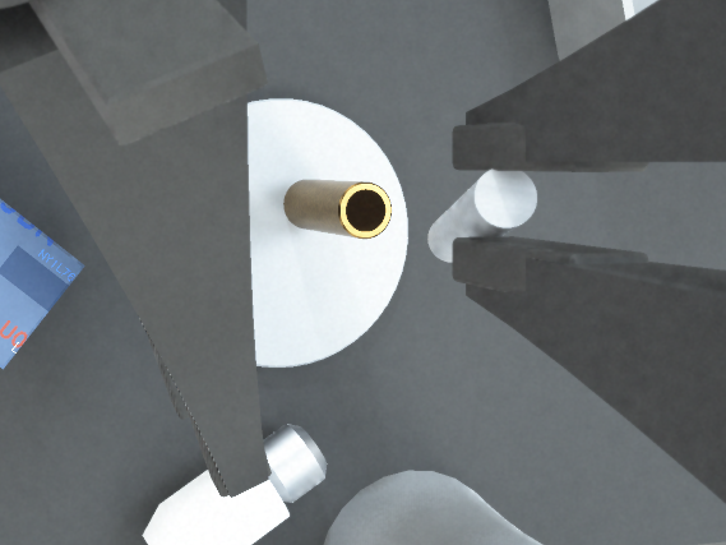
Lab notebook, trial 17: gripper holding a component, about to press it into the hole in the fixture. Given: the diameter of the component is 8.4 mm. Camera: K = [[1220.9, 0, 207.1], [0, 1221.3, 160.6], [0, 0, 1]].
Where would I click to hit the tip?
(451, 239)

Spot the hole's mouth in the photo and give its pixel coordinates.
(365, 210)

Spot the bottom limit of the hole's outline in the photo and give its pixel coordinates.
(363, 231)

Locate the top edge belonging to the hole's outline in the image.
(368, 189)

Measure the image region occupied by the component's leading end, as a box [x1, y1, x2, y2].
[427, 215, 475, 262]

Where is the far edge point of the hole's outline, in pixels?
(385, 213)

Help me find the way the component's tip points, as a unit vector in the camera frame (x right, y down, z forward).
[0.06, 0.17, 0.98]

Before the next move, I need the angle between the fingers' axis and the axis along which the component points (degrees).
20°

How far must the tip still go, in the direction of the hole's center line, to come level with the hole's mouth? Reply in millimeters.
37 mm

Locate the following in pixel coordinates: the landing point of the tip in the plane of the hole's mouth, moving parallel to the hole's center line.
(375, 227)

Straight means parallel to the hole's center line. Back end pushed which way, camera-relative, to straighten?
Away from the camera.

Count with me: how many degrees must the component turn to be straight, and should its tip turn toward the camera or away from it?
18 degrees, toward the camera.

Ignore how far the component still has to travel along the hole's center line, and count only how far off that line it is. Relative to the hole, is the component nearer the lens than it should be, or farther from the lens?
Farther

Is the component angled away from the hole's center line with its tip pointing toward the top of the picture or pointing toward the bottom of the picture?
down

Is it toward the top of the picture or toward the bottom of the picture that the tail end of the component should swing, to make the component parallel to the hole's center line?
down

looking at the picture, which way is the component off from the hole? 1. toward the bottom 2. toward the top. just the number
1

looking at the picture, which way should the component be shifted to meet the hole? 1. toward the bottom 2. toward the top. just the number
2
